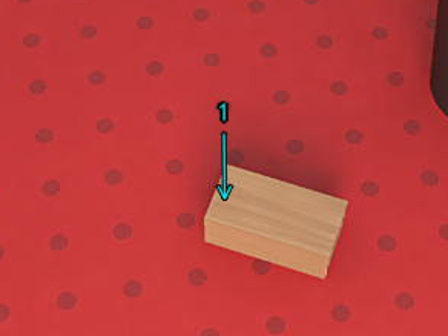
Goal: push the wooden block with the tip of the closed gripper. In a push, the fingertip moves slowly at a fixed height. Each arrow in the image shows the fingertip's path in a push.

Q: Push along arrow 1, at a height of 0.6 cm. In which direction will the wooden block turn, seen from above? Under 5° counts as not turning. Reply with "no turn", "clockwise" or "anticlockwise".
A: anticlockwise
